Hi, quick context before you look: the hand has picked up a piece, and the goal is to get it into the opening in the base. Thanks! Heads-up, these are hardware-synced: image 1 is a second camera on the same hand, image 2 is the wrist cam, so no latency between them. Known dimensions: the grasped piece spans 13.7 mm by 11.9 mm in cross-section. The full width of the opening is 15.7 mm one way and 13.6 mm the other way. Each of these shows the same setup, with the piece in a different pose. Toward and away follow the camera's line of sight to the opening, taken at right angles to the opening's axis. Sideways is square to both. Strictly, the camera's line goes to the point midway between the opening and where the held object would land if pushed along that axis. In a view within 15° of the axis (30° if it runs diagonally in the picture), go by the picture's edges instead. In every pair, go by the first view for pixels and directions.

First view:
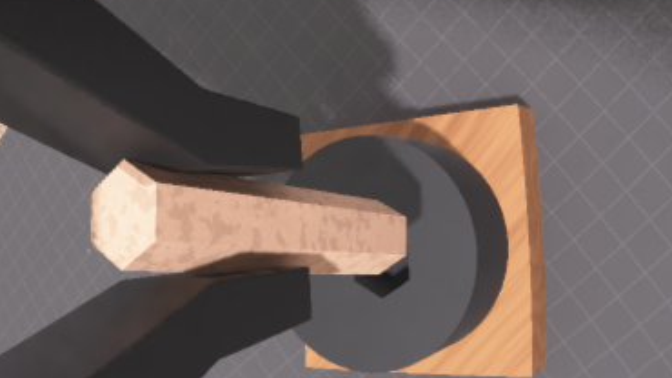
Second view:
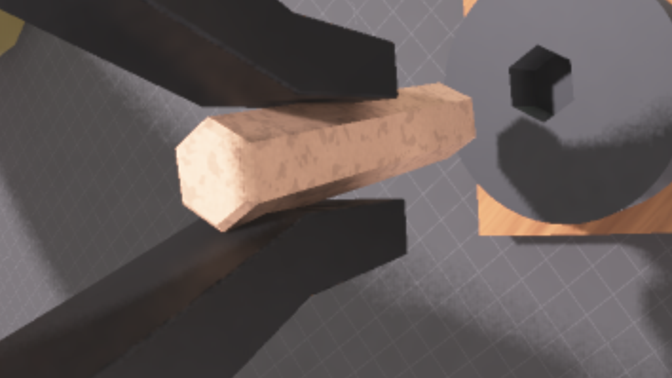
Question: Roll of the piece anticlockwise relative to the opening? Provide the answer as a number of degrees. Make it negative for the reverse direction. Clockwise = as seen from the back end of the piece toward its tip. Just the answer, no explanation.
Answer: 0.0

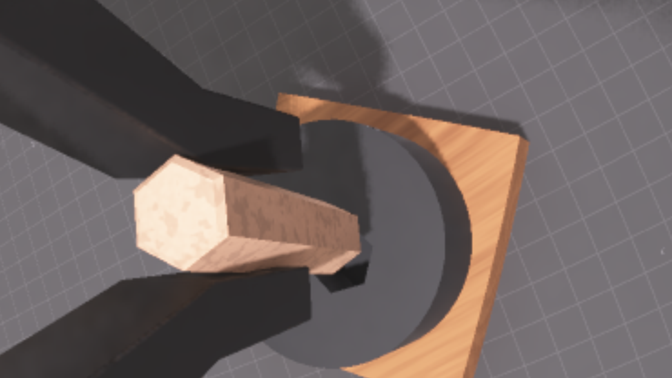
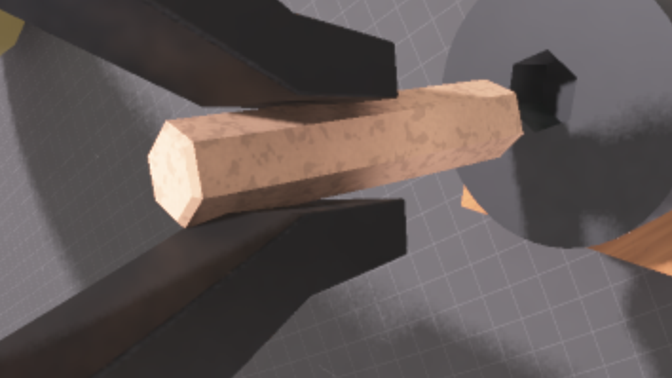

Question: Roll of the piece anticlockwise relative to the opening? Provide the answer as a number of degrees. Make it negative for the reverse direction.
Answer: 20.9

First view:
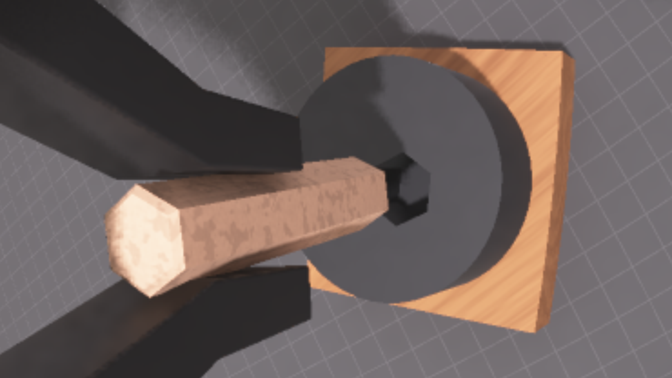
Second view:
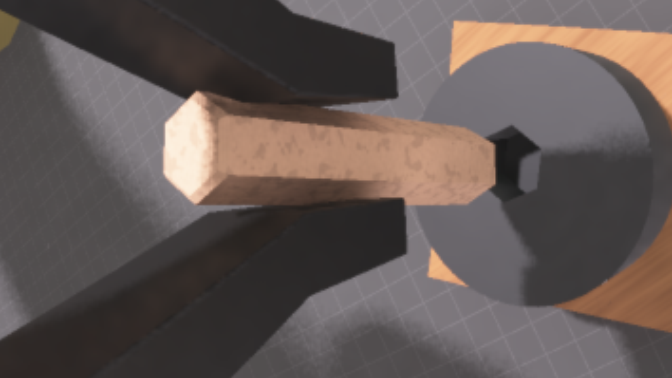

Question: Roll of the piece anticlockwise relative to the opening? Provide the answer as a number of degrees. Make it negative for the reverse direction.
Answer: 10.6

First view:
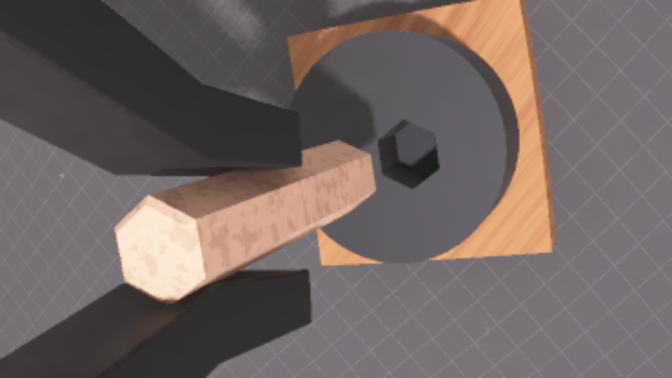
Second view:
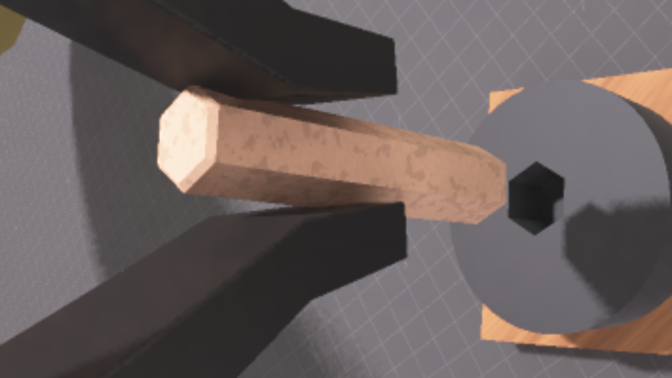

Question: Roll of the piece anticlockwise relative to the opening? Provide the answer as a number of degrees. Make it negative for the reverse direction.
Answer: 0.8

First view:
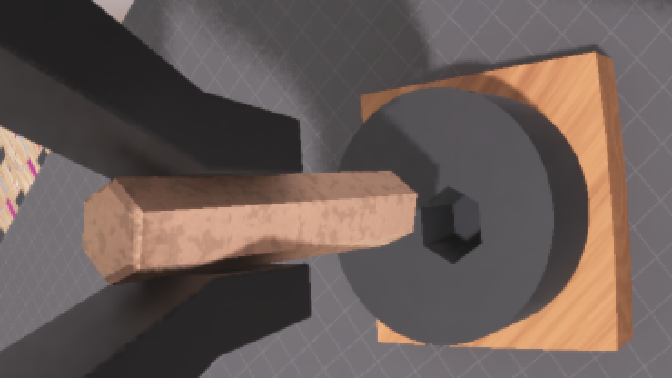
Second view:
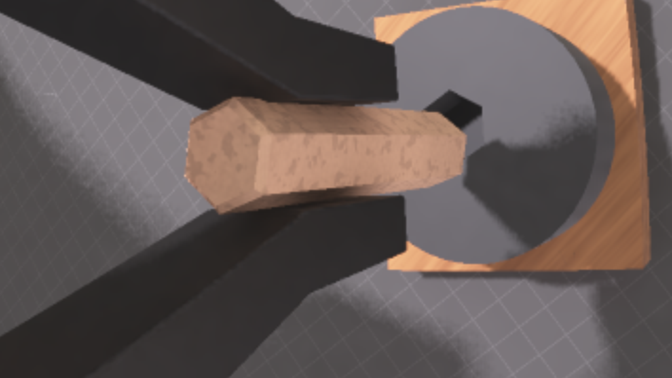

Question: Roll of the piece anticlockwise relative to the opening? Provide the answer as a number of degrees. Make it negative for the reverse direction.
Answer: -11.5
